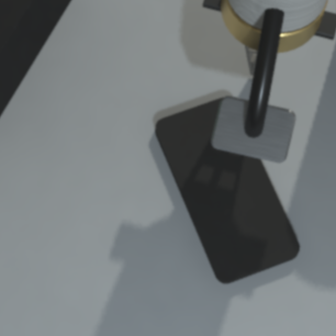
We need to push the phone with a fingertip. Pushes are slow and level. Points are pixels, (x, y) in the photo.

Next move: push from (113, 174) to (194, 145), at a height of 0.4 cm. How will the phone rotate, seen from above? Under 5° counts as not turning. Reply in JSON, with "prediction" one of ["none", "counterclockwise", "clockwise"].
{"prediction": "clockwise"}
